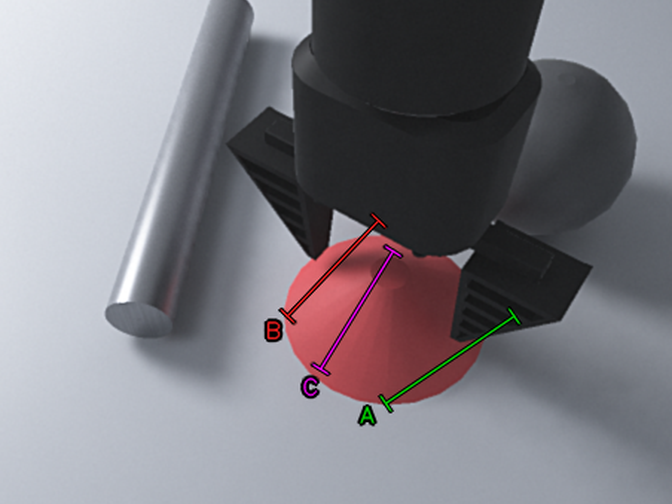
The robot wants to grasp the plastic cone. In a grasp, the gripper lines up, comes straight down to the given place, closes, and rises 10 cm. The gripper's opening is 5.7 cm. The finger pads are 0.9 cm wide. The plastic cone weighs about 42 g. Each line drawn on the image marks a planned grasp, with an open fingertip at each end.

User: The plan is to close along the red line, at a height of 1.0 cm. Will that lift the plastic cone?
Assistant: No.
